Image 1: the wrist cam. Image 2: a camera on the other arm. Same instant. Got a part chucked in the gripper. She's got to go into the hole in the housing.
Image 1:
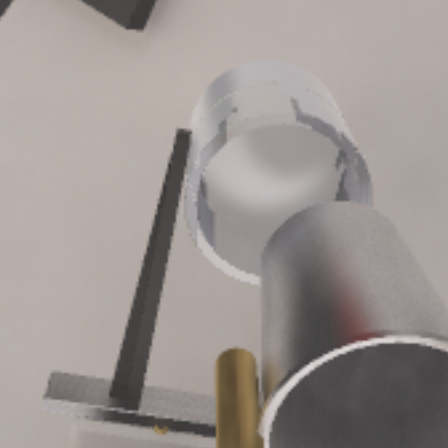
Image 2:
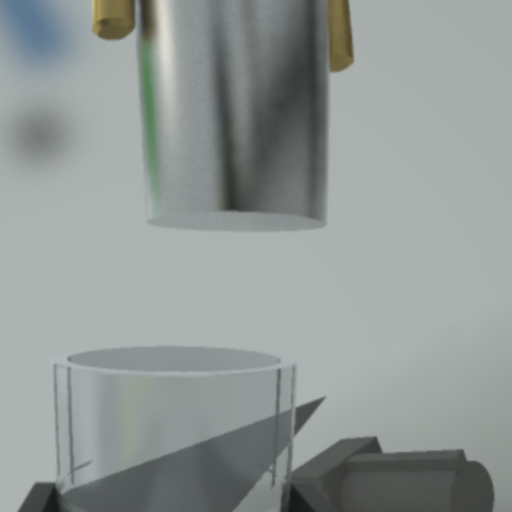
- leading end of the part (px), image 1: (333, 270)
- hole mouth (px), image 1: (278, 204)
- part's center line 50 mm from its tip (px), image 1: (370, 393)
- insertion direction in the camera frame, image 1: [-0.03, -0.50, 0.86]
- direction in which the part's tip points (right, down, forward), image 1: [-0.03, -0.50, 0.86]
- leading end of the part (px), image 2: (236, 223)
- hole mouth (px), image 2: (174, 356)
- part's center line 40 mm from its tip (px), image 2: (232, 45)
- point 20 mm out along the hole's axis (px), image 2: (174, 262)
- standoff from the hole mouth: 28.4 mm
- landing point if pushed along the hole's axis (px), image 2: (235, 358)
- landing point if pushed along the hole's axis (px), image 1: (319, 223)

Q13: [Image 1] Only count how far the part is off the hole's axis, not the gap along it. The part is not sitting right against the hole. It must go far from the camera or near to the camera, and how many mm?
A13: Near to the camera, by 8.5 mm.

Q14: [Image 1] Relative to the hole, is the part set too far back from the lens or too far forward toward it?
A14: Too far back from the lens, 8.5 mm.

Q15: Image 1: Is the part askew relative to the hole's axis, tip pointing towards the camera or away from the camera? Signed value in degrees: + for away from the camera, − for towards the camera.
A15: 0

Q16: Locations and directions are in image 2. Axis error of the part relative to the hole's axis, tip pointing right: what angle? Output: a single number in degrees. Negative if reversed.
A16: 0
